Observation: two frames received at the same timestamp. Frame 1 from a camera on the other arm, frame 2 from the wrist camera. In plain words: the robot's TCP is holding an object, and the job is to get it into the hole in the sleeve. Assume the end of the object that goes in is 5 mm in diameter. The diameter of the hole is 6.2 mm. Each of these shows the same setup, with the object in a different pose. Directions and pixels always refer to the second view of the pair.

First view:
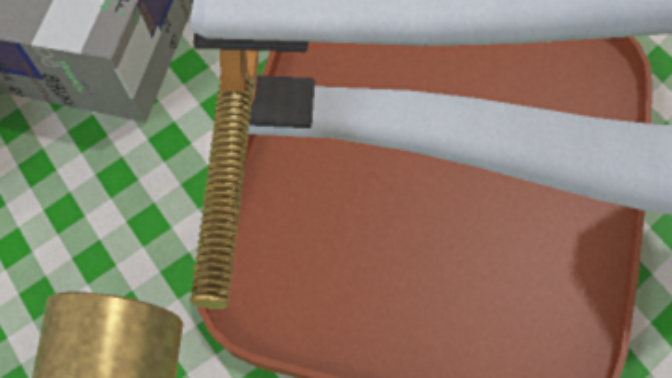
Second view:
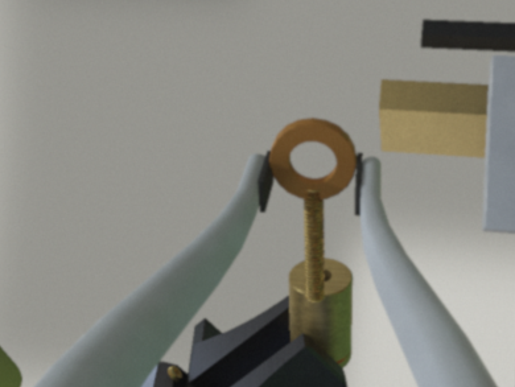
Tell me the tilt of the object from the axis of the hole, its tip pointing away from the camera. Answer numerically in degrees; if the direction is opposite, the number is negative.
-0.1
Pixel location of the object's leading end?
(315, 297)
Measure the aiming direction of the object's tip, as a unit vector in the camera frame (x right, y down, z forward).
[0.02, 0.88, 0.47]

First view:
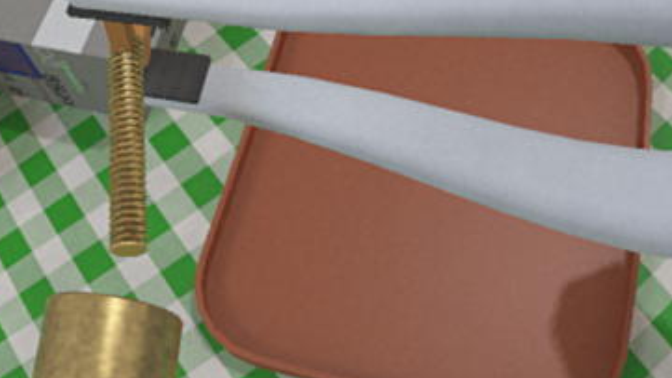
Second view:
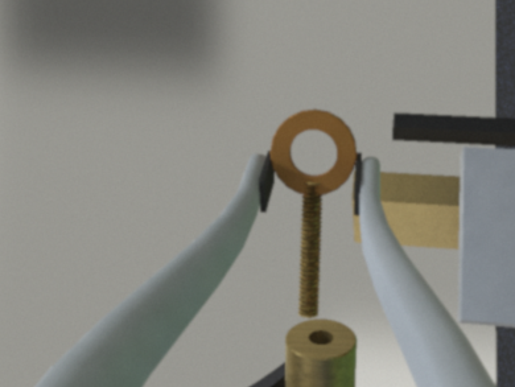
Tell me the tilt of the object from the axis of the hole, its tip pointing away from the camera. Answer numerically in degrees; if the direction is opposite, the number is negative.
-10.7
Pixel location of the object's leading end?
(308, 314)
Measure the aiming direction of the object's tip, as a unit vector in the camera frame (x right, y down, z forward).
[-0.03, 0.98, 0.18]

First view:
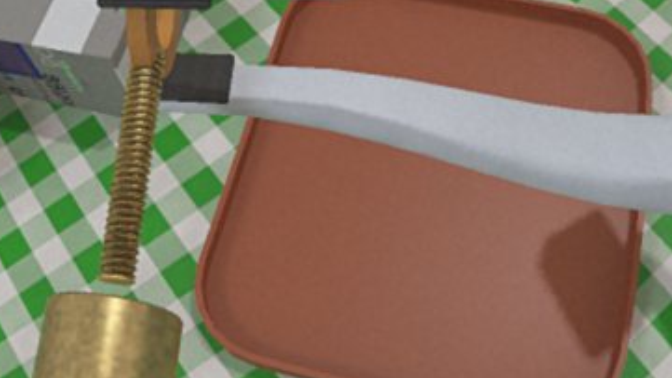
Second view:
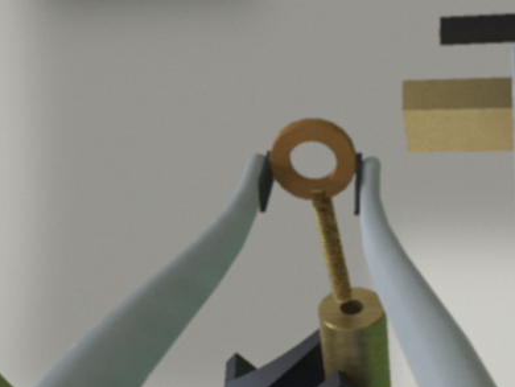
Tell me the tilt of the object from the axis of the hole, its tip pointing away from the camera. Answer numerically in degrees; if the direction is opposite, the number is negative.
-1.0
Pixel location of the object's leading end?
(343, 297)
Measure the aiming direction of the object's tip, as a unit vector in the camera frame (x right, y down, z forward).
[0.20, 0.87, 0.44]

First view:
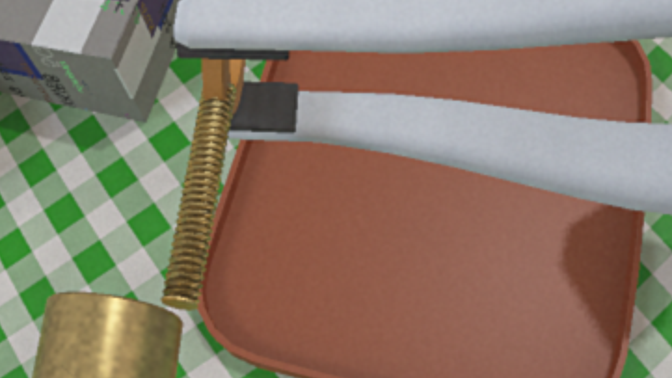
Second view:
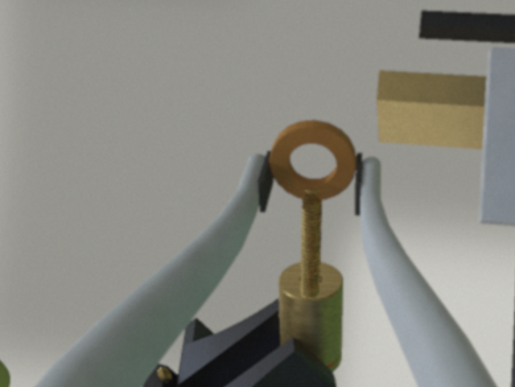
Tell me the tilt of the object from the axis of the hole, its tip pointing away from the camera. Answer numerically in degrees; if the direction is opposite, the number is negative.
2.2
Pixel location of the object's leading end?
(310, 293)
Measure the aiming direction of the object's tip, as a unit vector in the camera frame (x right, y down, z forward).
[-0.01, 0.85, 0.52]

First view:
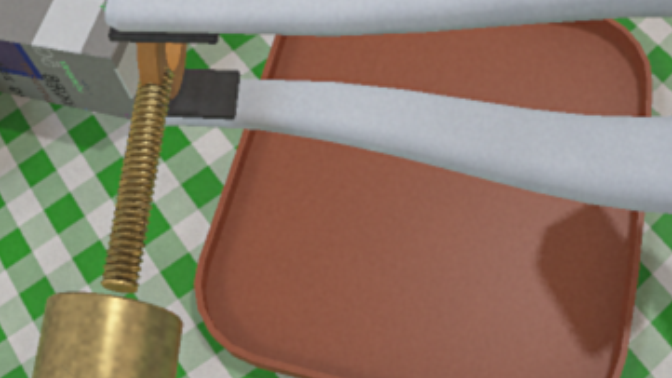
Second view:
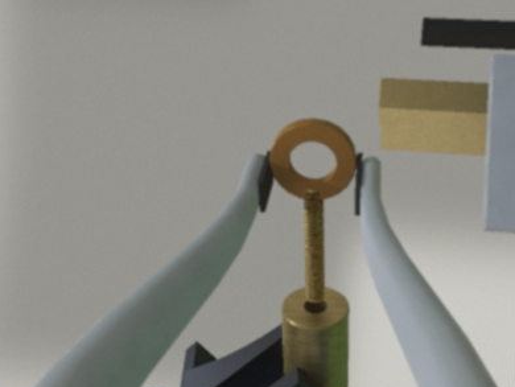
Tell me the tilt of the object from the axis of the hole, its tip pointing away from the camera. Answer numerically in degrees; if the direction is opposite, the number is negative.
0.0
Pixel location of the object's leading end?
(315, 296)
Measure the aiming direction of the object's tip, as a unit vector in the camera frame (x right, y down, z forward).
[0.02, 0.88, 0.48]

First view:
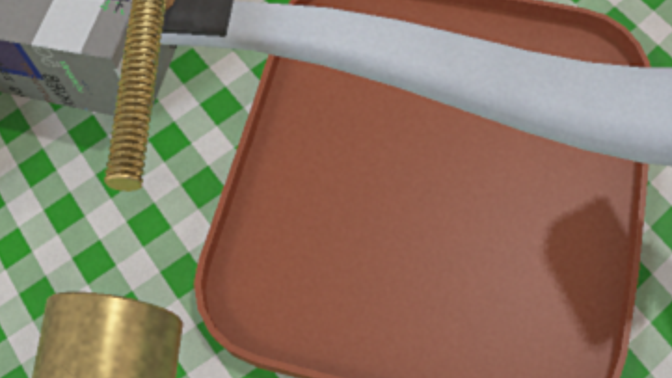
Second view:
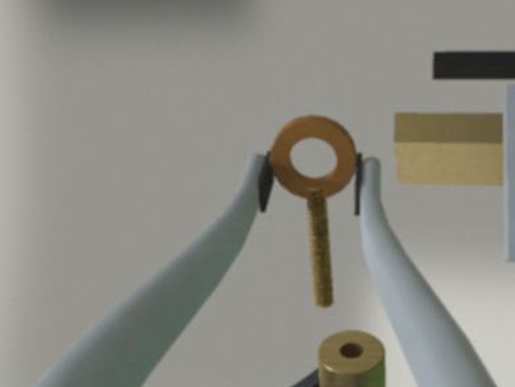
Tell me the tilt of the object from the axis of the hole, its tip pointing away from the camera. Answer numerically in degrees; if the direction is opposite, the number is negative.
-2.4
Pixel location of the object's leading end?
(324, 303)
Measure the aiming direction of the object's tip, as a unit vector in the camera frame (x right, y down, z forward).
[0.07, 0.92, 0.39]
